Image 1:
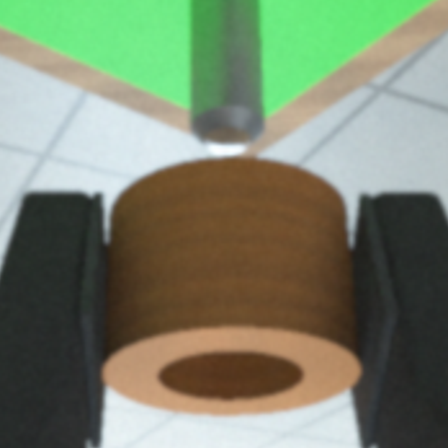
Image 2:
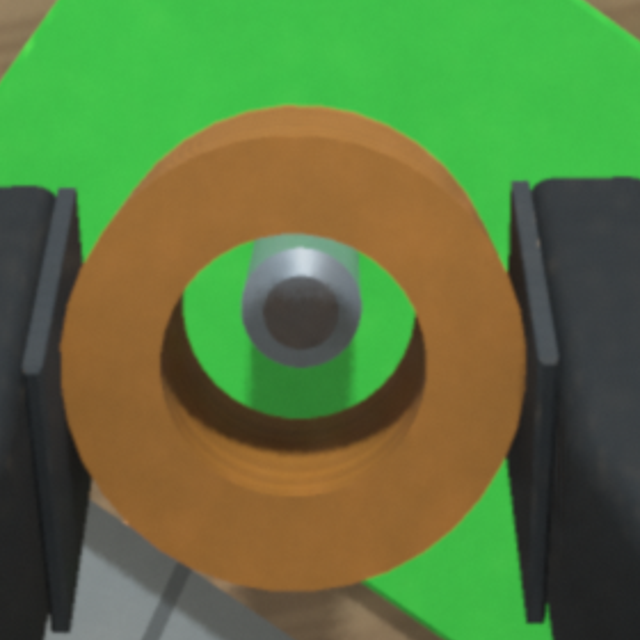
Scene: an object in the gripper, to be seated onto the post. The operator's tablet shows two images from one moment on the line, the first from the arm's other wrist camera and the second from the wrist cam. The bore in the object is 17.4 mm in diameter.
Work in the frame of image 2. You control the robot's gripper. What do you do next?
It's lined up and straight, so push it straight on.
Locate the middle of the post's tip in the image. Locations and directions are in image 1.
(227, 140)
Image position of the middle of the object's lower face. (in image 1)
(227, 218)
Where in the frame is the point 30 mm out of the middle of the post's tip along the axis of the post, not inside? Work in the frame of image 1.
(231, 358)
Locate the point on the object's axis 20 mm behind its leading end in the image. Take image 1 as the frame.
(230, 367)
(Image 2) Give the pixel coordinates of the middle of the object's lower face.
(299, 305)
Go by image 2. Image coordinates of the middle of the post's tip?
(301, 312)
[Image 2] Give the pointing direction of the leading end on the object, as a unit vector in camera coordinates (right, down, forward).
[-0.02, -0.12, 0.99]
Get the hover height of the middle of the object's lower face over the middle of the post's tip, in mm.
10 mm
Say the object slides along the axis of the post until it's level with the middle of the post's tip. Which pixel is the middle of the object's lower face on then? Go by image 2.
(301, 281)
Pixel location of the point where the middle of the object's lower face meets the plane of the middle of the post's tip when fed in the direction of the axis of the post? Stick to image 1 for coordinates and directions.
(226, 151)
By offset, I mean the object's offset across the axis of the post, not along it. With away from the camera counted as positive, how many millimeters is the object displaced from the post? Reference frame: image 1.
3 mm
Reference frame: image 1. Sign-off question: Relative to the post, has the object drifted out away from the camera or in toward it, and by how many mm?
Out away from the camera, 3 mm
